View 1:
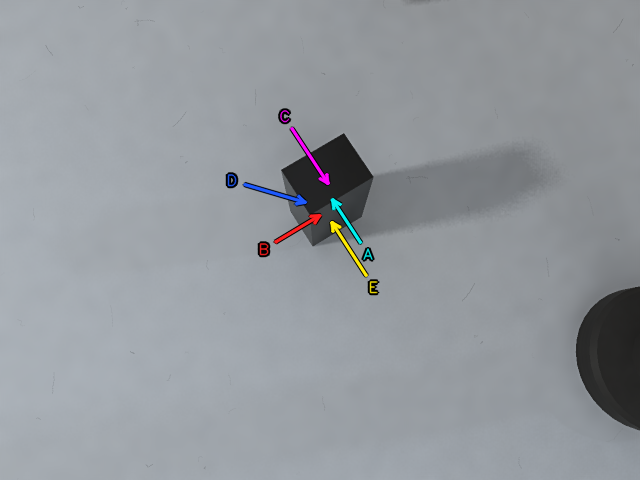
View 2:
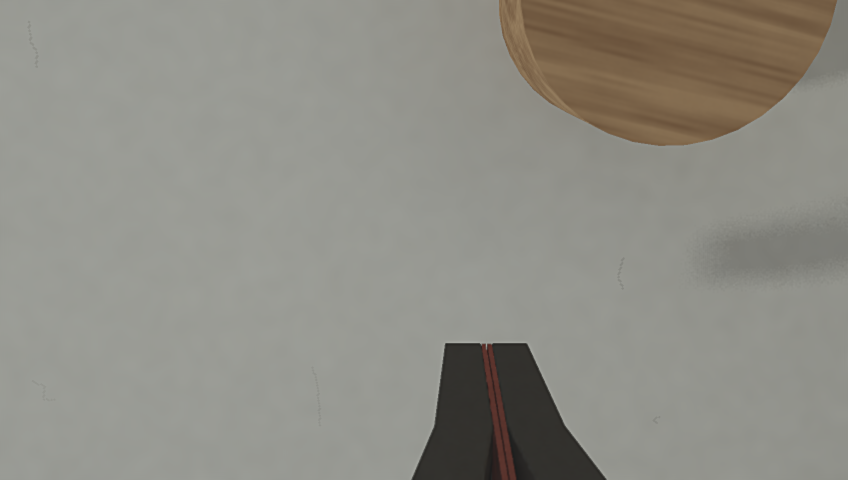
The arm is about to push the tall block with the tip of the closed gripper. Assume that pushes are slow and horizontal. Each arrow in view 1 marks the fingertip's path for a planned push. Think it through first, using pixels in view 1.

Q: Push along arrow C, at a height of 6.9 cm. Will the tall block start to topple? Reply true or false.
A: Center of mass: (326, 196)
Path: (292, 128) to (327, 183)
The push is 6.9 cm up, and the edge of the base is 1.5 cm past the center of mass.
Tipping takes table friction over about 0.2, and most tables have more.
Answer: true
